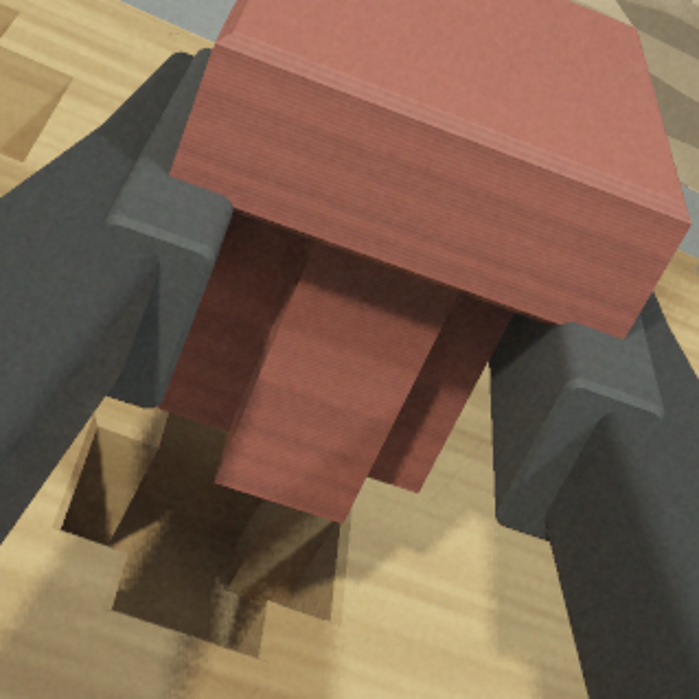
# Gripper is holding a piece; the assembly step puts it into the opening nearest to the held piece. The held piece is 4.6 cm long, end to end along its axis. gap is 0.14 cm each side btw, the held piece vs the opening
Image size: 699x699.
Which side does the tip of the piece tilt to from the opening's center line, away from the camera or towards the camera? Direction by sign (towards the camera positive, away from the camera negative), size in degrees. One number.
0
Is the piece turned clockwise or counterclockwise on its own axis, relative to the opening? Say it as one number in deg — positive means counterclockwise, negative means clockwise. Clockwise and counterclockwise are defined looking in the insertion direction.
-2
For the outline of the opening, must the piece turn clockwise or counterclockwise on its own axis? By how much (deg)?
counterclockwise, 2°
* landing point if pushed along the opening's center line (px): [233, 522]
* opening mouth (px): [214, 516]
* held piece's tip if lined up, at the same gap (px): [279, 402]
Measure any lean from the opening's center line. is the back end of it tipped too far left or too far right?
left
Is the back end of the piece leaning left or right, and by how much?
Left, 5°
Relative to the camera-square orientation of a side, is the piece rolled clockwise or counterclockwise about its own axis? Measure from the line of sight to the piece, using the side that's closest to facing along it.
counterclockwise
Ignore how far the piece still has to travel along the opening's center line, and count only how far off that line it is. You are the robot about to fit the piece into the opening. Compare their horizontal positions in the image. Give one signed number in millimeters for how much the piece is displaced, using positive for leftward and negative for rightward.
-2 mm
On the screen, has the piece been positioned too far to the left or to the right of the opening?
It has been positioned too far to the right.
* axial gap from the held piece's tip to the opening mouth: 18 mm
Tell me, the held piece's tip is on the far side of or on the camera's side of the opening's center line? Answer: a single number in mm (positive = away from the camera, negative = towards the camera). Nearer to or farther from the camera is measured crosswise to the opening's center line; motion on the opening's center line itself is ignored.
1
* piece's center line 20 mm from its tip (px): [365, 260]
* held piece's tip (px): [298, 410]
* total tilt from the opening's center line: 5°
